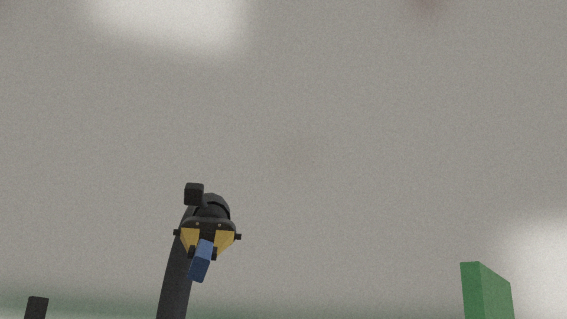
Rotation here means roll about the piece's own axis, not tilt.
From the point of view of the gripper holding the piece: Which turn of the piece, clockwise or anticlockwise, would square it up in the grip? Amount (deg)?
Clockwise, 15.7°
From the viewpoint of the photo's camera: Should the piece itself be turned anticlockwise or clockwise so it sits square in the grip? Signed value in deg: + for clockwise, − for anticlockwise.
-15.7
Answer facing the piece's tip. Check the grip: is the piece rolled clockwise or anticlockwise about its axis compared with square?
Clockwise
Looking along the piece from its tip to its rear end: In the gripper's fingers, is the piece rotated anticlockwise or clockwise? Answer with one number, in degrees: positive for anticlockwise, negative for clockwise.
-15.7
